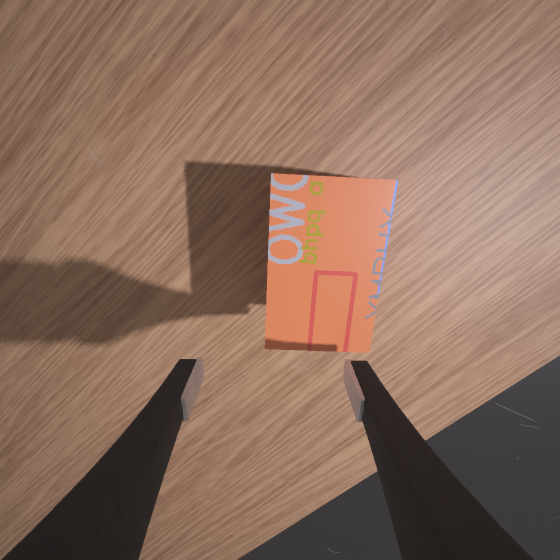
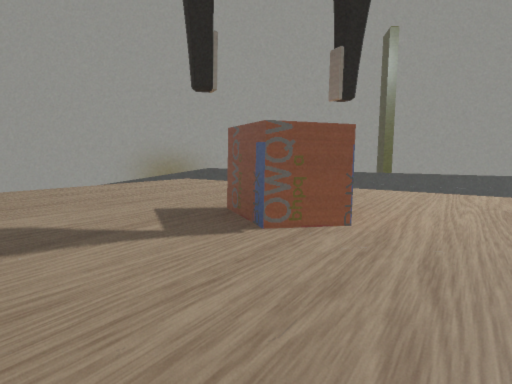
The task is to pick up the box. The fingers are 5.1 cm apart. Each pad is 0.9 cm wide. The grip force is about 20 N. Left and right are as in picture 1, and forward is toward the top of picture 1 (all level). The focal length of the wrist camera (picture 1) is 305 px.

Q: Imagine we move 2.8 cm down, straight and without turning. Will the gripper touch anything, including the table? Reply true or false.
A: true
